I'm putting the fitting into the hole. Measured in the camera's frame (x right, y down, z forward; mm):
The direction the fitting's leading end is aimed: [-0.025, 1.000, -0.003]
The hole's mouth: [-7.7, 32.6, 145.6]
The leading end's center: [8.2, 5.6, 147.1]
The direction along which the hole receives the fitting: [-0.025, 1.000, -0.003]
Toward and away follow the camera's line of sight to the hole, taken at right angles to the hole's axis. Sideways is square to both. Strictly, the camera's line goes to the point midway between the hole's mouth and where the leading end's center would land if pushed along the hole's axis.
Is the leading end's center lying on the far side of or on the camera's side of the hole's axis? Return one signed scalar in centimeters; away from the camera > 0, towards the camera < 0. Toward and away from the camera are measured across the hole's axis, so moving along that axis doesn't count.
0.15

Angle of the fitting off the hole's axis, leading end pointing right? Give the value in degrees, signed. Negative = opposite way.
0

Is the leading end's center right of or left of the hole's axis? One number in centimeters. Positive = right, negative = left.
1.52
